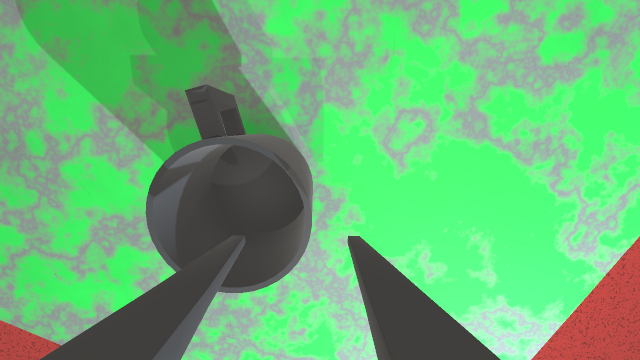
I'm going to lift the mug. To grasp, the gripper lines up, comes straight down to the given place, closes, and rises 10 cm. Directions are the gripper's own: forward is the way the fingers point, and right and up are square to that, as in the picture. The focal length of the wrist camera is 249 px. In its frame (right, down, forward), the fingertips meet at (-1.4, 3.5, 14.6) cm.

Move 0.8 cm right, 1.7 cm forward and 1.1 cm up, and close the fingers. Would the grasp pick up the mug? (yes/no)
yes

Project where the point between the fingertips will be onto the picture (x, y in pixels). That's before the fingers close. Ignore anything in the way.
(310, 212)

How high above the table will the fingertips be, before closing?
5.2 cm

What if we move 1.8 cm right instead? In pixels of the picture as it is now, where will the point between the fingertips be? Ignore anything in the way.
(327, 239)

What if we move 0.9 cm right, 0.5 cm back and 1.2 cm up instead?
(312, 222)
